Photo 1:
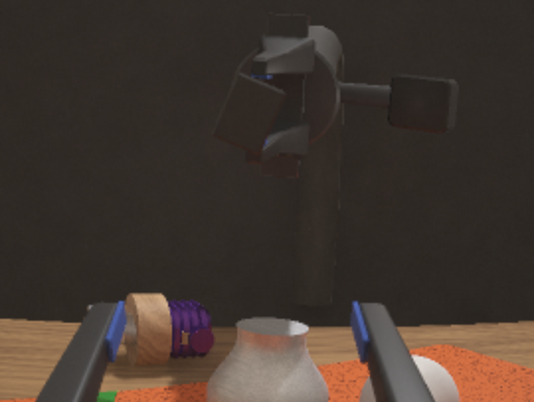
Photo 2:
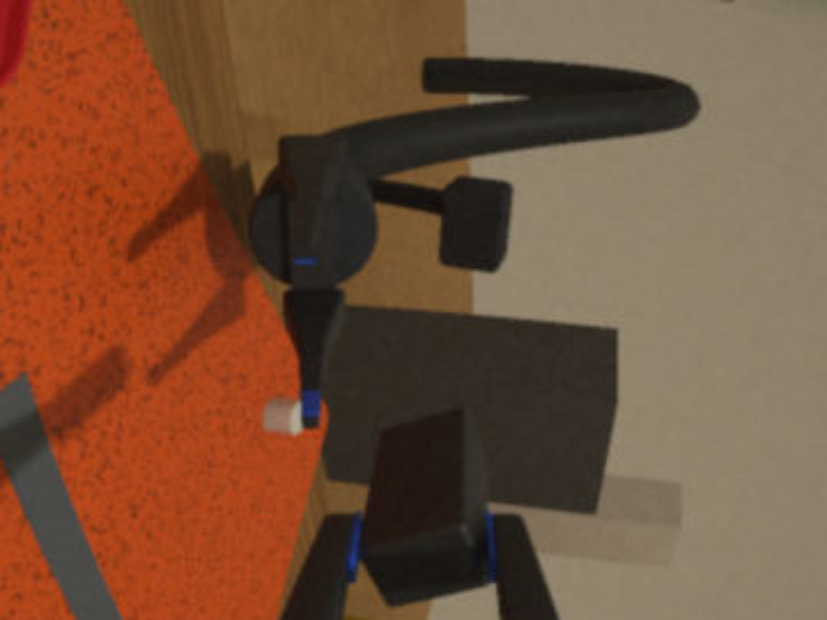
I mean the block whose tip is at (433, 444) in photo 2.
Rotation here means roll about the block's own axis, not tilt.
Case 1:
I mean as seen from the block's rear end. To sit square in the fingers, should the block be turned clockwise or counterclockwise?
clockwise
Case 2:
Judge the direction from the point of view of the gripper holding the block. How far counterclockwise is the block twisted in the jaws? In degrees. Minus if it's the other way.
+20
